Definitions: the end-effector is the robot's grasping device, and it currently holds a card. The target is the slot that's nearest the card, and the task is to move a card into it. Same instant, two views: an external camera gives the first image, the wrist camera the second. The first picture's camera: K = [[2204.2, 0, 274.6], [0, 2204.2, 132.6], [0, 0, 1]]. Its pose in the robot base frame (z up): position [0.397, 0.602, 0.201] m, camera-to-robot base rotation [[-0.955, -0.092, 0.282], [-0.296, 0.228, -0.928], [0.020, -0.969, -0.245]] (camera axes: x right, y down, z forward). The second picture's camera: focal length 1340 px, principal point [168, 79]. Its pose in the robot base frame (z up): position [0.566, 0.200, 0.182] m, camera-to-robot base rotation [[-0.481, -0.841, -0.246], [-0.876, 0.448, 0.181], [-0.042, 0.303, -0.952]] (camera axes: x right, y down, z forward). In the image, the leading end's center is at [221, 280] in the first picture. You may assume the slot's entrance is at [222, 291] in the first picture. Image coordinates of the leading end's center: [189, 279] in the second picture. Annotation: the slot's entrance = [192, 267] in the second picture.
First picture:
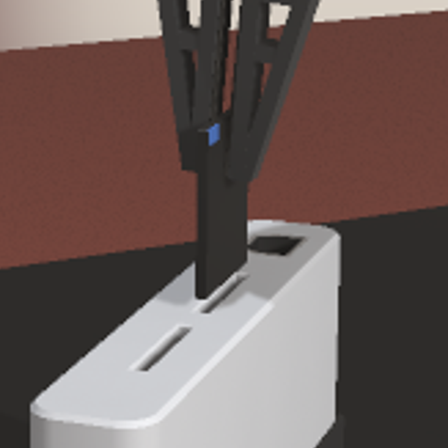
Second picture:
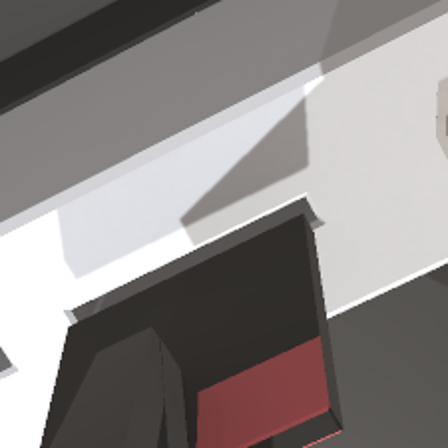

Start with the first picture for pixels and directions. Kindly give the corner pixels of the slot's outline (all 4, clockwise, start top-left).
[194, 310], [235, 272], [248, 273], [207, 312]
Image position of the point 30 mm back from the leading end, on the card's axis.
[224, 125]
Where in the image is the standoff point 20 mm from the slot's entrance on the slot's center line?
[223, 189]
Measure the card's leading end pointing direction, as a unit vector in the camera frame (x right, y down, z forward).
[-0.02, 0.97, 0.24]
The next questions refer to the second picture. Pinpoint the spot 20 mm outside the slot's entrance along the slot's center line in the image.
[185, 381]
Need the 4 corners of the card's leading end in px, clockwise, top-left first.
[68, 325], [303, 212], [314, 231], [79, 343]
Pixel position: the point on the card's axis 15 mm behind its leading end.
[184, 363]
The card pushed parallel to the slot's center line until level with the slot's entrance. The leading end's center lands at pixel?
[189, 268]
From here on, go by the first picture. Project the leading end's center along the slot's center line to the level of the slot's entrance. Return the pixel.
[221, 292]
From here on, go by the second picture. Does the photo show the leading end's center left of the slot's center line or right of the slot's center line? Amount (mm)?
left, 0.2 mm
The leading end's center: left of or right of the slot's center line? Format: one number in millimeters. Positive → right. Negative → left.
-0.2
